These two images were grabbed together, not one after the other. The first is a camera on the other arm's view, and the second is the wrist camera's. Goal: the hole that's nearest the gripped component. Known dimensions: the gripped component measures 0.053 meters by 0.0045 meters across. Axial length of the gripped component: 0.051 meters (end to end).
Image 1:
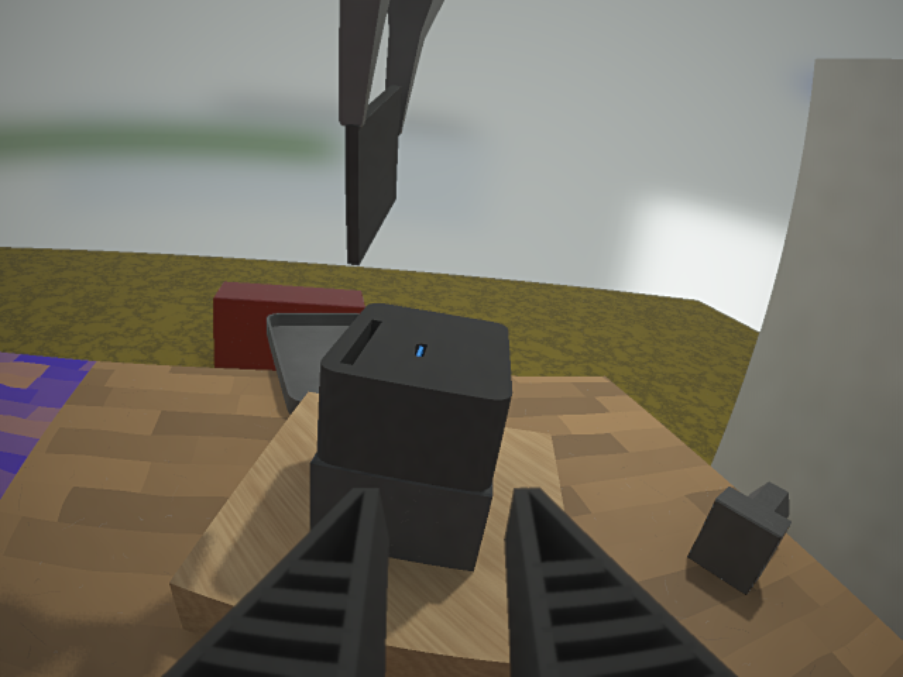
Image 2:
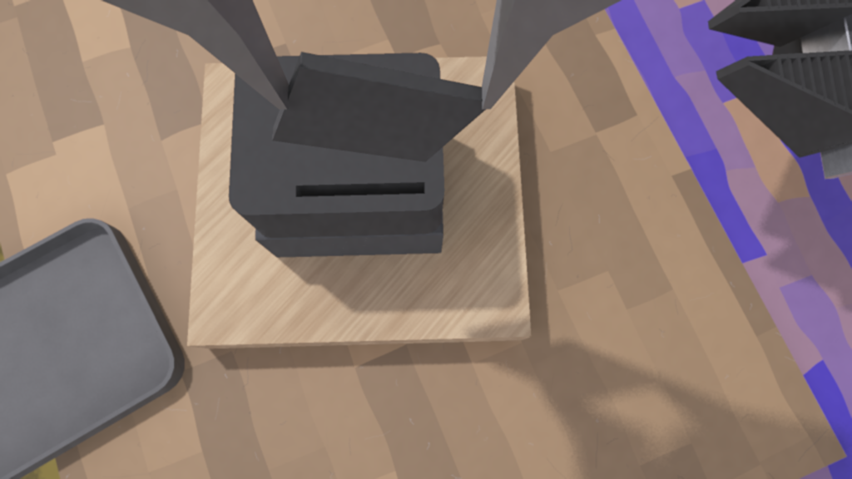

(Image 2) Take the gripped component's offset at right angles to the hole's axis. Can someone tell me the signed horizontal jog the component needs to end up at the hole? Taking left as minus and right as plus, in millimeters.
-2.4 mm
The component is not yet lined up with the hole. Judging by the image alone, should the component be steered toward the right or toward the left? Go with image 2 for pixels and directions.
Toward the left
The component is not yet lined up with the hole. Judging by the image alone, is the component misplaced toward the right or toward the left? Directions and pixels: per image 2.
Toward the right
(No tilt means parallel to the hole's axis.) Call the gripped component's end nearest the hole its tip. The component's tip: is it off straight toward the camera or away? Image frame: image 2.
Away, by 8°.
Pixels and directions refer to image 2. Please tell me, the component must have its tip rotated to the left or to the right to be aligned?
To the right.
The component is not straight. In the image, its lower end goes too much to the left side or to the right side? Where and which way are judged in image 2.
left
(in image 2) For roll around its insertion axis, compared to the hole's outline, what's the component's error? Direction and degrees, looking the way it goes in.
Clockwise 2°
